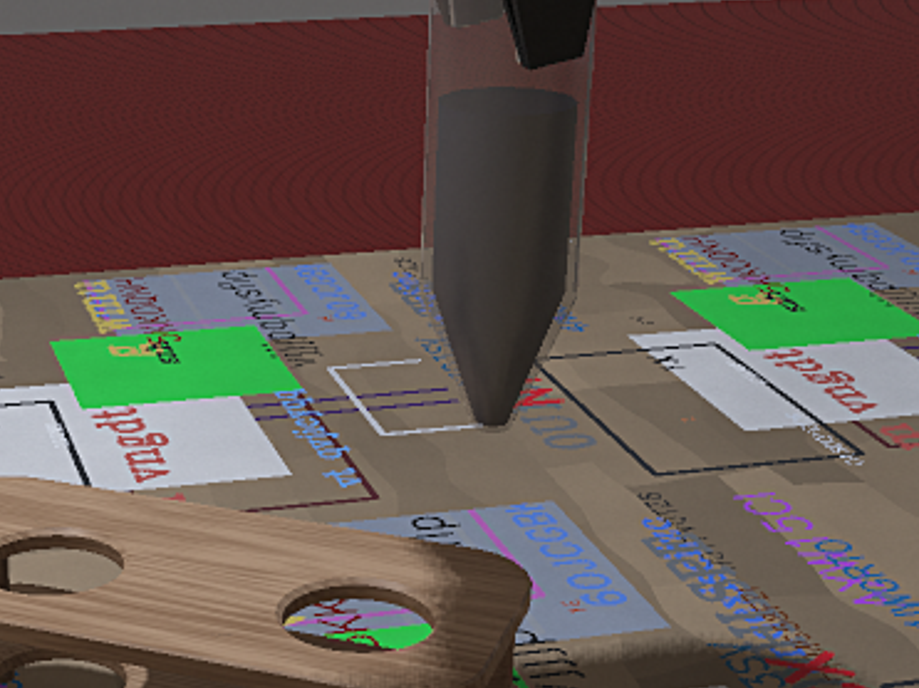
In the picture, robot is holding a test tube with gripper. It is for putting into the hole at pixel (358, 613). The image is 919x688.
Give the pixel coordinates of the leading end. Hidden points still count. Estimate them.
[491, 426]
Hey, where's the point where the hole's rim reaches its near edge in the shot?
[354, 649]
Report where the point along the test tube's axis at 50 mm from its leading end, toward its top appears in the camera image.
[510, 55]
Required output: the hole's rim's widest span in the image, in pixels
152 px
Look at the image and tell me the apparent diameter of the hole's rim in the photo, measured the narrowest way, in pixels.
69 px
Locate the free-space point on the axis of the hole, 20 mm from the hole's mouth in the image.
[362, 483]
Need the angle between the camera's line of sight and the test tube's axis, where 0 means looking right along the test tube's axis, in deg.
70 degrees
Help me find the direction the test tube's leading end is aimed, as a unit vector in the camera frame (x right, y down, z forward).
[0.01, 0.90, 0.43]
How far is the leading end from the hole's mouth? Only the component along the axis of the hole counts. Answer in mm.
26.5 mm
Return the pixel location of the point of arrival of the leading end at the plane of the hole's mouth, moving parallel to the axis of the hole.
[480, 598]
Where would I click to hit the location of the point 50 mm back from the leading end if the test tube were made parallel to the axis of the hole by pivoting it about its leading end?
[514, 57]
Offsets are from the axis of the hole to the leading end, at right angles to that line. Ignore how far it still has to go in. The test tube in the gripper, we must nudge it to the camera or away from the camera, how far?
To the camera, 6.6 mm.
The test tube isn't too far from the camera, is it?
Yes, it is.
